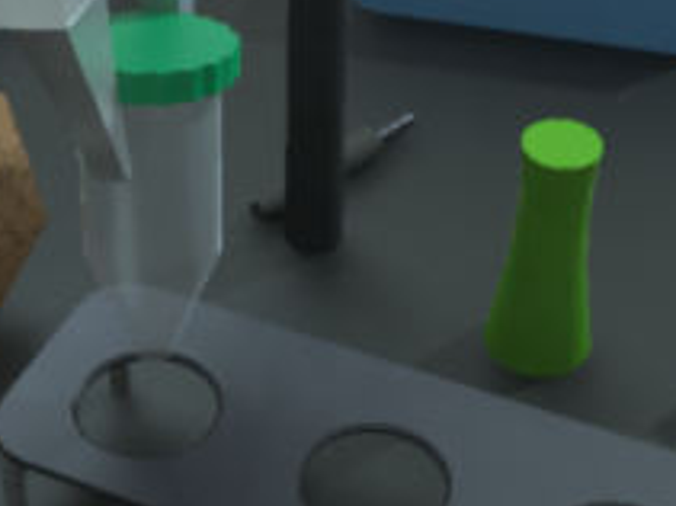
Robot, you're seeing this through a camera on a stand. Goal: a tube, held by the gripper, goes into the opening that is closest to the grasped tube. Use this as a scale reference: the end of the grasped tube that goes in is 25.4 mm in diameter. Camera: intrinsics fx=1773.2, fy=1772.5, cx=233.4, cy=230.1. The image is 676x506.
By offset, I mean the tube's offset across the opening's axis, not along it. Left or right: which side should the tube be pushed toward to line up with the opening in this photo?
left
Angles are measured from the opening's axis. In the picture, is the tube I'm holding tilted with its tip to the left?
Yes
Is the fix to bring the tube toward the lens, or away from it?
Toward the lens, 3.7 mm.
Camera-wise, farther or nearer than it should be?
Farther
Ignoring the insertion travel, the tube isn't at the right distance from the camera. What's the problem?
It's too far from the camera.
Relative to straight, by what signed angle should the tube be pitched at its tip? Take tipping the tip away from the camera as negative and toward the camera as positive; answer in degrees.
-14°
